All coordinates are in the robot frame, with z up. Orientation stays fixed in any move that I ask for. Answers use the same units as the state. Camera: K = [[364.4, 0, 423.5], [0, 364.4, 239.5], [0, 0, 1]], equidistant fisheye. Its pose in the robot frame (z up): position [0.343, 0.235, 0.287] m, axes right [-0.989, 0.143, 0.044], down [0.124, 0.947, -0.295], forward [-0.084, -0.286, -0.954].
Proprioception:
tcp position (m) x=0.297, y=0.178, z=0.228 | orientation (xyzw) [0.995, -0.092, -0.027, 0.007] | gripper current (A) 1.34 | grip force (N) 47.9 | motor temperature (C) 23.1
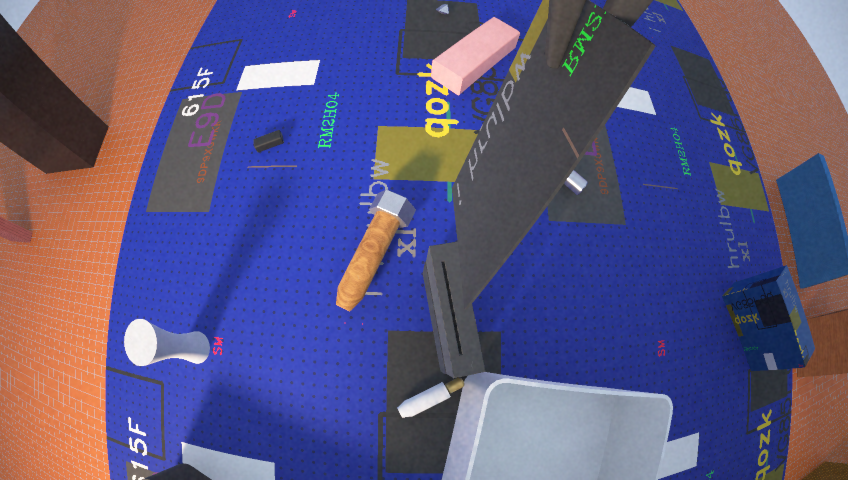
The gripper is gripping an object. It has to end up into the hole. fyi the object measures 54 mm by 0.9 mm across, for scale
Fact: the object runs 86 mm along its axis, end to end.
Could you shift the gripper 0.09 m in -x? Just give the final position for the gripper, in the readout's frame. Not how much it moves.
x=0.207, y=0.178, z=0.228
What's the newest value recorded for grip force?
47.9 N
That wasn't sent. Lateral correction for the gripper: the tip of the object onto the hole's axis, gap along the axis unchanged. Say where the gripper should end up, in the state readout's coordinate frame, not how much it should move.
x=0.291, y=0.192, z=0.228
